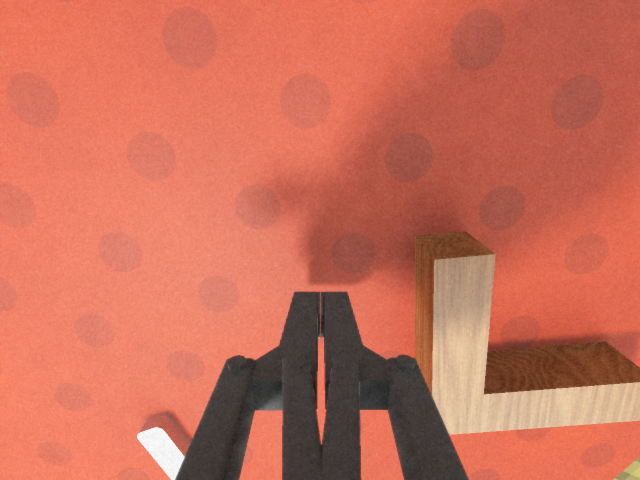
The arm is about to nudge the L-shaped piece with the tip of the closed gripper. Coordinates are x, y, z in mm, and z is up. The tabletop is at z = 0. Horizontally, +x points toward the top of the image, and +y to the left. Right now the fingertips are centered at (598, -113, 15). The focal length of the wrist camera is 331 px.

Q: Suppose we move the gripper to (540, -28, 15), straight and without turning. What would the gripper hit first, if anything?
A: Nothing
